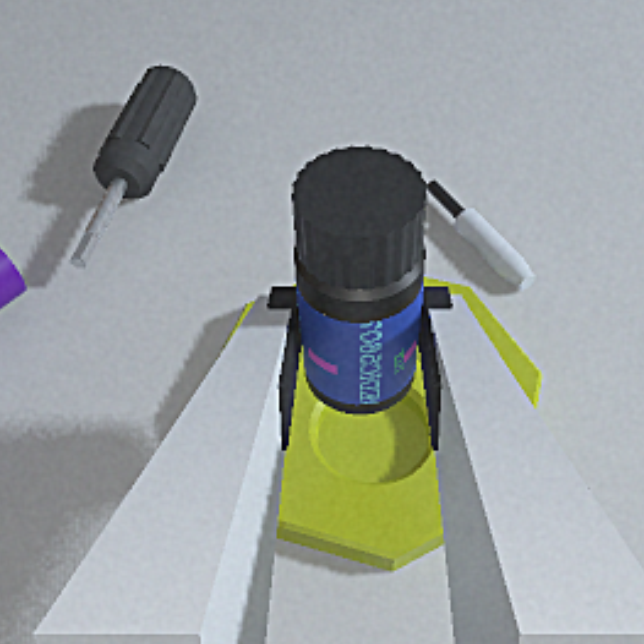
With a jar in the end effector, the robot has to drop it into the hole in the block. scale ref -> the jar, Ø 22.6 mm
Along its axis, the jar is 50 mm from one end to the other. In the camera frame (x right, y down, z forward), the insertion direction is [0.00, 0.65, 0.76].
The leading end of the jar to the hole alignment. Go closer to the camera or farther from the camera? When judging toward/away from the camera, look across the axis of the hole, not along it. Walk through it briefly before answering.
Bottom at (360, 372), hole at (372, 427)
Gap along the axis ≈ 27.2 mm
Pushed straight in, it lands at (360, 440)
Its miss has a component of 13.4 px closer to the camera
Scale that way ≈ 3.77 px/mm
Offset = 13.4 / 3.77 = 3.6 mm
Final answer: Farther
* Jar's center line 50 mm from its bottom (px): (359, 190)
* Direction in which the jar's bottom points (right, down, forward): [0.00, 0.65, 0.76]
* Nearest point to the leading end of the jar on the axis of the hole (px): (374, 359)
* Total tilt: 0 degrees
